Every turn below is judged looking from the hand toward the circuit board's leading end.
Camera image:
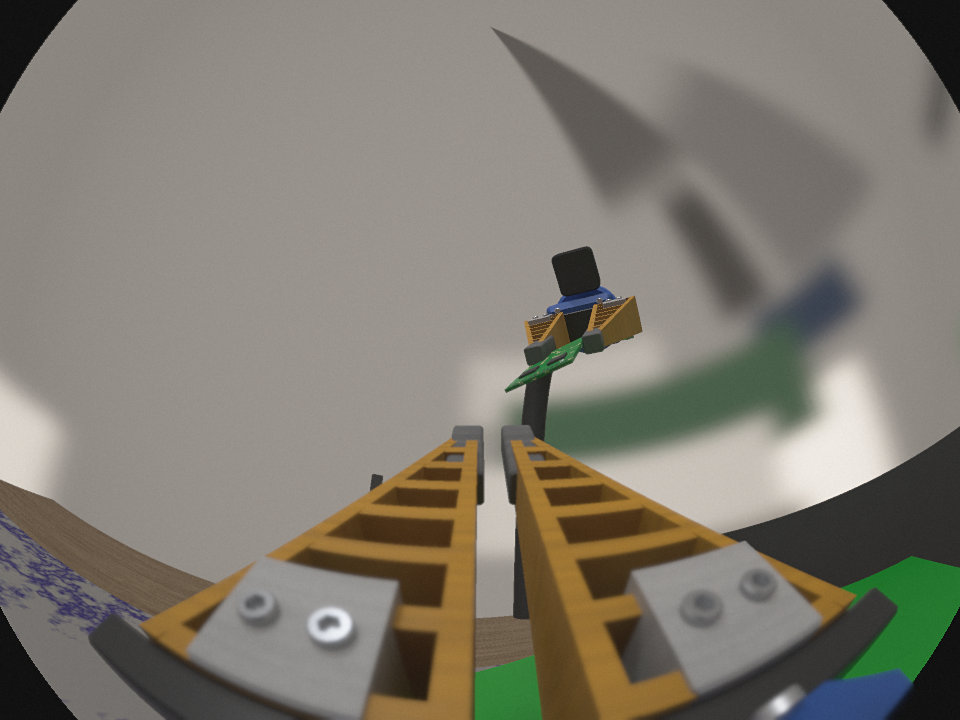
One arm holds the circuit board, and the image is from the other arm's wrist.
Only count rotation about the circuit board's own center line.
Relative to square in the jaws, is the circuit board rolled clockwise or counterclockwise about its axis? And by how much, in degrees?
clockwise, 14°
